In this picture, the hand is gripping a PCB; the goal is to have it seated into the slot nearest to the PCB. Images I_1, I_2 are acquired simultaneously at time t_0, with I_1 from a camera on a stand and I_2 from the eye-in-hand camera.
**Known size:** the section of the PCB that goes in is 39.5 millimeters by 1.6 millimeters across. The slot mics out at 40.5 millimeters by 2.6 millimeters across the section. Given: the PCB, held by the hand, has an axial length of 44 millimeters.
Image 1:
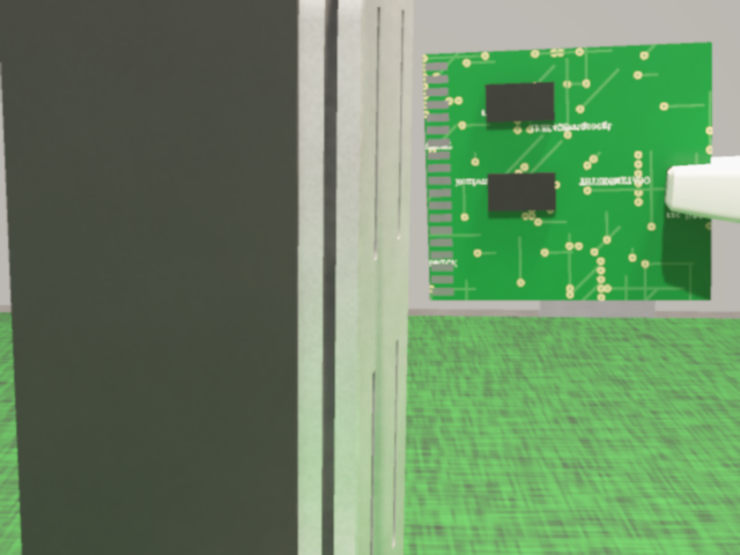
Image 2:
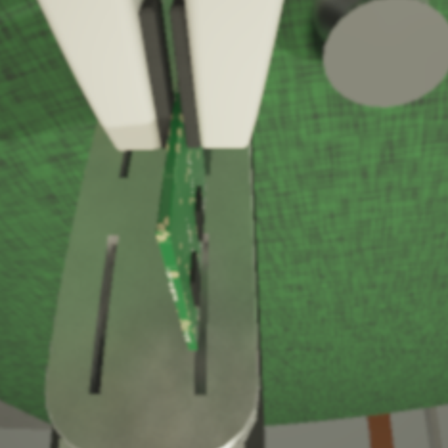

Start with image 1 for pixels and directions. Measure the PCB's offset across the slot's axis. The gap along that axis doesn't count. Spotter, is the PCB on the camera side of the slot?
No
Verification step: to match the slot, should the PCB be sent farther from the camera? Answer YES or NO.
NO
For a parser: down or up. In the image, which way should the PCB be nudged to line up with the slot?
up
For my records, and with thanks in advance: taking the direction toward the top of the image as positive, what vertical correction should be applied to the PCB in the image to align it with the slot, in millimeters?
+6.7 mm
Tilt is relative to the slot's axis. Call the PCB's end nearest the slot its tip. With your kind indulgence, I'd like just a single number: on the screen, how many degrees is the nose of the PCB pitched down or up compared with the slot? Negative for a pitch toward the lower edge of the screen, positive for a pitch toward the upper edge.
-3°
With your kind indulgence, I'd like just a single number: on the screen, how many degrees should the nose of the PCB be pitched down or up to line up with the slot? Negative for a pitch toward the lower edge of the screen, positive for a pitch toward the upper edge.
+3°
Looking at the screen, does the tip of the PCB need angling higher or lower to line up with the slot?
Higher
